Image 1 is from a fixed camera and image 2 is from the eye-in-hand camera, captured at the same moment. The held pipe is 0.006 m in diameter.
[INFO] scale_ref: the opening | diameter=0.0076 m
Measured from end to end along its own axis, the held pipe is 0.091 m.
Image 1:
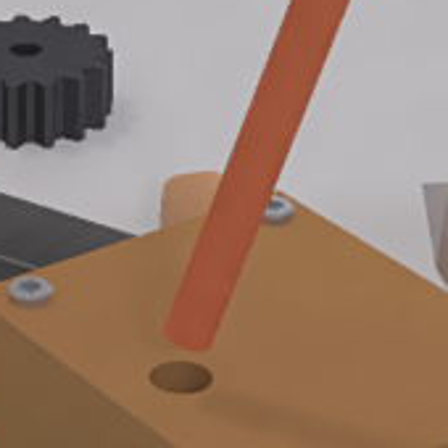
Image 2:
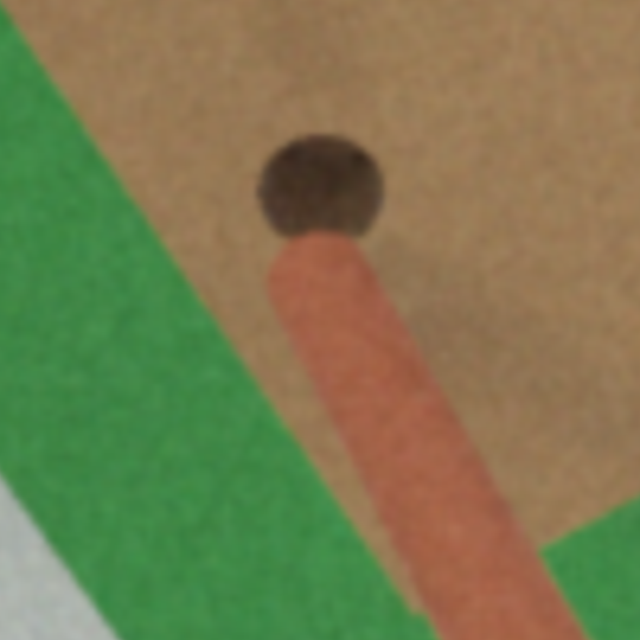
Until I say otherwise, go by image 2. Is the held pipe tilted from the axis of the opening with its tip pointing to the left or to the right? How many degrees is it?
Left, 16°
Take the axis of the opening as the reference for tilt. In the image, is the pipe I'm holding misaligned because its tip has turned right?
No
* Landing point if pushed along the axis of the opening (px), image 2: (324, 235)
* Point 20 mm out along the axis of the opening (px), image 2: (299, 312)
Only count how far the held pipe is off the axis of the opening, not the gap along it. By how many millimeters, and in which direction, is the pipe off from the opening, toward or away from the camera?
2.8 mm away from the camera
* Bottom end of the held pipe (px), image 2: (317, 277)
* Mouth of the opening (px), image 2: (321, 192)
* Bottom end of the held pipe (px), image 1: (187, 336)
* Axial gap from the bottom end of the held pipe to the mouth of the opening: 7.4 mm
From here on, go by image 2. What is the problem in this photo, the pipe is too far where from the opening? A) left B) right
B
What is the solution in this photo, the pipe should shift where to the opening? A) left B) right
A
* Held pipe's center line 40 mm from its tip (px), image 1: (303, 42)
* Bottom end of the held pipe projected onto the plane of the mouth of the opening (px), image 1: (185, 389)
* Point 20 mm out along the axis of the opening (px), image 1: (186, 228)
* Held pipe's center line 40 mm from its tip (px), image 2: (502, 619)
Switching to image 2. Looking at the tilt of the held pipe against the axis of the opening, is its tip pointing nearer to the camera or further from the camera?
Nearer
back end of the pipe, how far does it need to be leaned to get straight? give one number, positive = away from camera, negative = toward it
-2°
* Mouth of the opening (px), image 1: (181, 377)
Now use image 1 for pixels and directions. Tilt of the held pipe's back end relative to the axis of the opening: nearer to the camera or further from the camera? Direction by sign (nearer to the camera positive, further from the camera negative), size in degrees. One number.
+3
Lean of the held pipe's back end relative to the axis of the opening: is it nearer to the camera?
Yes
